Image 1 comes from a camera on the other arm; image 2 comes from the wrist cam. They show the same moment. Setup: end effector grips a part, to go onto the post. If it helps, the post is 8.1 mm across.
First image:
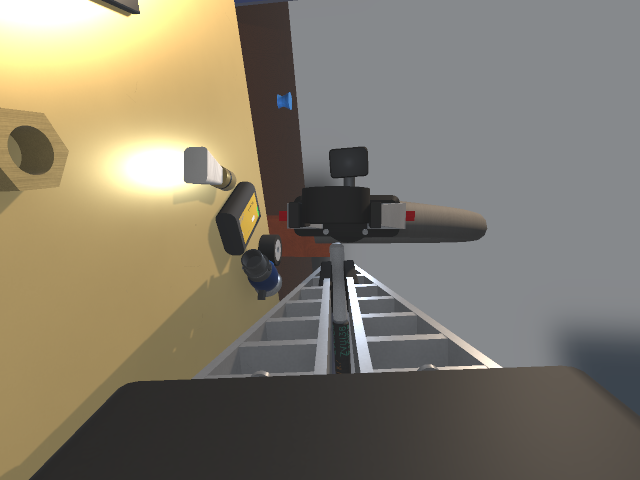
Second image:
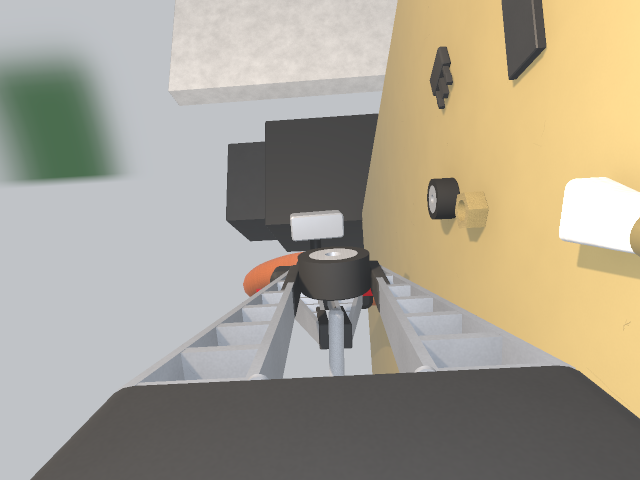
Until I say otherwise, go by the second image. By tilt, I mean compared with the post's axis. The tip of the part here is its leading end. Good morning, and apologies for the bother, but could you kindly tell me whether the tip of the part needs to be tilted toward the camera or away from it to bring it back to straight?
Toward
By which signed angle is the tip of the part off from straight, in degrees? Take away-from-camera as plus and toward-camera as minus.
+6°
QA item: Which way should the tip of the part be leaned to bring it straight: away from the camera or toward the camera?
The tip should be leaned 6° toward the camera.
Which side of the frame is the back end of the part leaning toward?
Left
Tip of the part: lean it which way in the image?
Left
